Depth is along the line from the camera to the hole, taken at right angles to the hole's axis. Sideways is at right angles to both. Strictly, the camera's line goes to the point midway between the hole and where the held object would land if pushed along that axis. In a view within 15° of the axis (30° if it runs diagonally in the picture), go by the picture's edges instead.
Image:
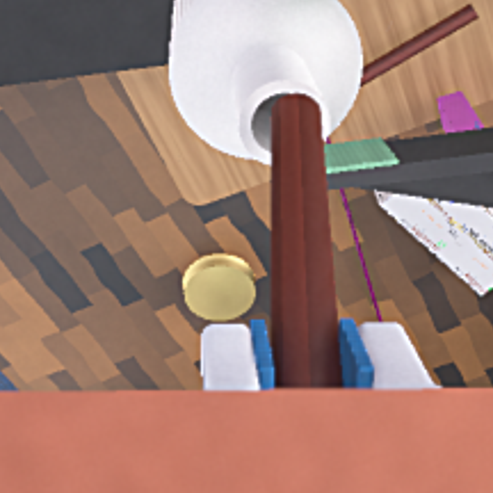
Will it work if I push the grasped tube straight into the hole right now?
No. Tilt the grasped tube's rear end 10 degrees to the right and 14 degrees toward the viewer, pivoting on its tip. Shift the grasped tube 3 mm to the left and 2 mm away from the viewer. Then slide it straight in.

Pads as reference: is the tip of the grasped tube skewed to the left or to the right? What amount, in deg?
5 degrees right
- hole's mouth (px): (284,124)
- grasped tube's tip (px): (296,113)
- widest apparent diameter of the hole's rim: 66 px
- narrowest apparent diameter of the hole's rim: 62 px
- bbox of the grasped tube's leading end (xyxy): [271, 92, 321, 134]
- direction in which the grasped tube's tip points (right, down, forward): [0.09, -0.61, 0.79]
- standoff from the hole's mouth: 2 mm
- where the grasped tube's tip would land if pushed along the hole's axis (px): (295,111)
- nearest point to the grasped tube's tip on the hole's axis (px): (285,126)
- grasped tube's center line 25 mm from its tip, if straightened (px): (313,158)
